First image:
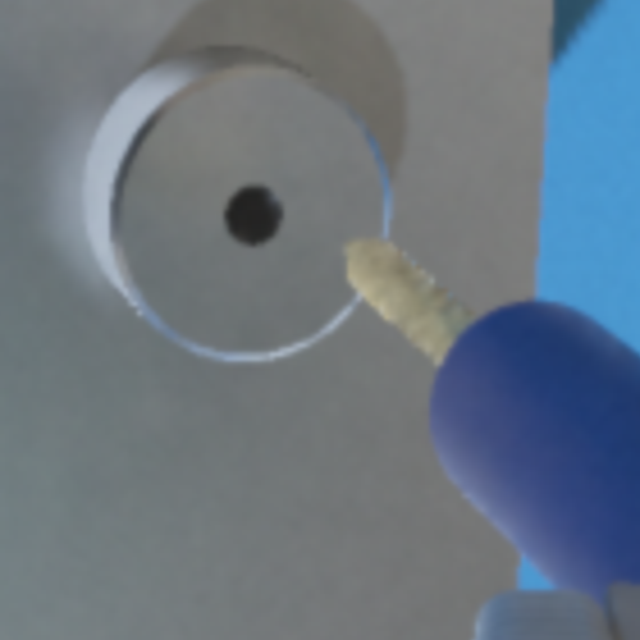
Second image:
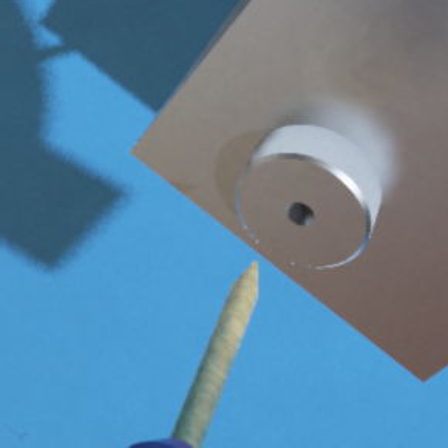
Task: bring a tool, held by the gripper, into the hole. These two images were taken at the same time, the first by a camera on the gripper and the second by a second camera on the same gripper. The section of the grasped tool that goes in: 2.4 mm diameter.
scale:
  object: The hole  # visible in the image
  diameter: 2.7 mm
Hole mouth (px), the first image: (253, 215)
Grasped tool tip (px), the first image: (349, 245)
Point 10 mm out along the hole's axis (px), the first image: (326, 274)
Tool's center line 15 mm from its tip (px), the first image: (467, 349)
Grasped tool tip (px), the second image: (256, 262)
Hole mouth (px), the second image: (300, 214)
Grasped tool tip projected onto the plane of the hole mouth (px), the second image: (281, 206)
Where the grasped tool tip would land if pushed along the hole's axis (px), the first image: (291, 200)
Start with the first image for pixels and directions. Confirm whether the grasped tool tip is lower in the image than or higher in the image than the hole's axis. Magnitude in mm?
Higher, 1 mm
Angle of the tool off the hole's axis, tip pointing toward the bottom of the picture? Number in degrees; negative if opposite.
0
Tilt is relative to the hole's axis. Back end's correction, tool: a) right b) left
a
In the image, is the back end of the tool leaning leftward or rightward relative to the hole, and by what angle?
Leftward, 3°
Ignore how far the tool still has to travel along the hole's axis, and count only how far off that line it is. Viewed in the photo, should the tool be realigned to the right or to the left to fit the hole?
Left
